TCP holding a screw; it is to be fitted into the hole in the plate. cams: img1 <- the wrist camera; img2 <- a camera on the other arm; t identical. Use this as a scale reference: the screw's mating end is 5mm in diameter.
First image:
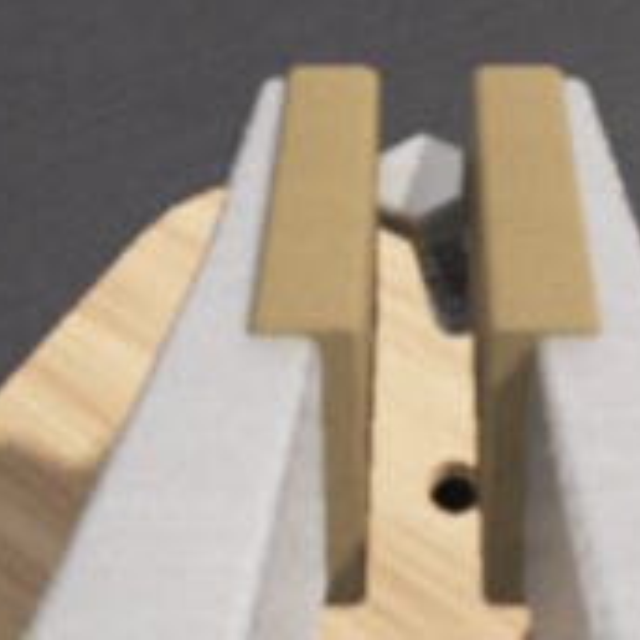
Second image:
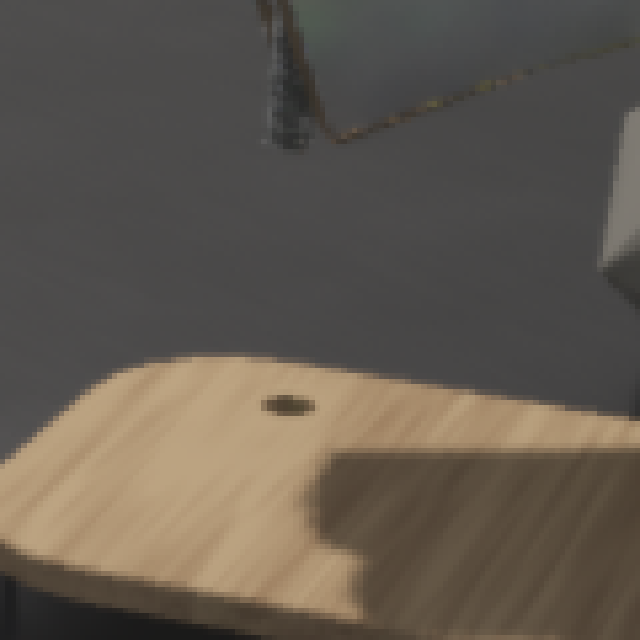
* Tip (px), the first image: (458, 314)
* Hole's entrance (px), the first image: (454, 487)
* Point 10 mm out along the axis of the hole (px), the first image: (455, 437)
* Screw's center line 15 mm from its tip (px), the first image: (431, 218)
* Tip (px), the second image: (287, 143)
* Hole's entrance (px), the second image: (288, 405)
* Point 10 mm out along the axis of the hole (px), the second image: (291, 319)
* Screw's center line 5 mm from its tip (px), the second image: (290, 100)
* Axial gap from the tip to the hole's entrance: 29.8 mm
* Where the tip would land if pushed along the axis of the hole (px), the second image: (278, 406)
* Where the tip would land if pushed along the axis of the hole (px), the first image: (454, 476)

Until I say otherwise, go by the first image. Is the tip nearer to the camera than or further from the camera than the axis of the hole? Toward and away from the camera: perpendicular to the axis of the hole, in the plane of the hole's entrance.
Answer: Further

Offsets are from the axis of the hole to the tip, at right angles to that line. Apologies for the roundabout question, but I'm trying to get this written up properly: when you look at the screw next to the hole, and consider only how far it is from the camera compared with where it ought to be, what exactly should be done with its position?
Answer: Move it closer to the camera

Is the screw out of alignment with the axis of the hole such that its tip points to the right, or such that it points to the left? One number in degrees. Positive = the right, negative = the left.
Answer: 9

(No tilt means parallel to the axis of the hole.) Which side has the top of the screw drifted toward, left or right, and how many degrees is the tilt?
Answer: Left, 9°
